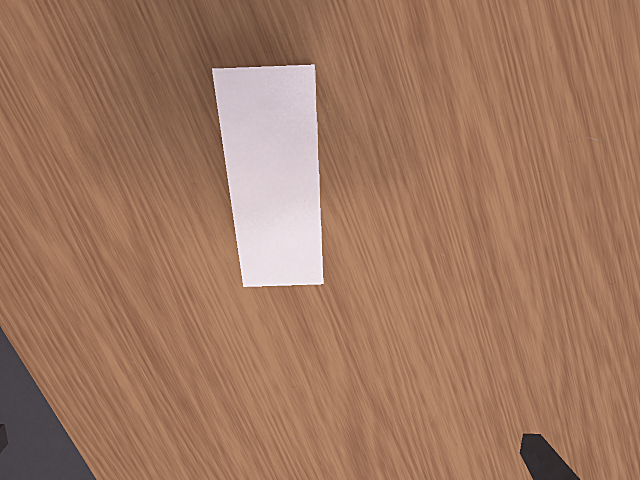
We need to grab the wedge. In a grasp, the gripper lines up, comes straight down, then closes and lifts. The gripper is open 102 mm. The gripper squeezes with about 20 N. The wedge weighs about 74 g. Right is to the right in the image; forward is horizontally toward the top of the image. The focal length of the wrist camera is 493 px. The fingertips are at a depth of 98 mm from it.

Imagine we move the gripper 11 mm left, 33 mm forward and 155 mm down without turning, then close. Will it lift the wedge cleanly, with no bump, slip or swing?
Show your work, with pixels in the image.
Open fingertips: [168, 157] and [381, 162]
Their height above the table: 18 mm
Way in: clear.
The fingers overlap it by 3 mm from their tips.
Width at the pads: 43 mm
Once gripped, the pads press on it head-on.
Weight: about 74 g
Center of mass: [273, 156], 1 mm horizontally from the middle of where it's gripped
The pads can hold that.
Answer: Yes.
